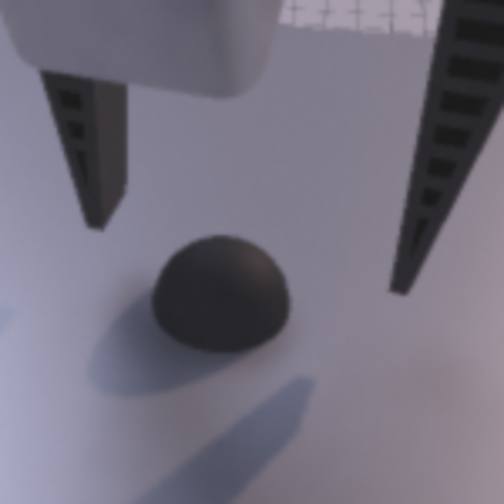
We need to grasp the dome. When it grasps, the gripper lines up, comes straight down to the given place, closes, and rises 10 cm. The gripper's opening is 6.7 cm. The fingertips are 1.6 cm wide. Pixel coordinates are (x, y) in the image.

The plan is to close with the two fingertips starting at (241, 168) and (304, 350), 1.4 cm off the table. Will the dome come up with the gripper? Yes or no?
No
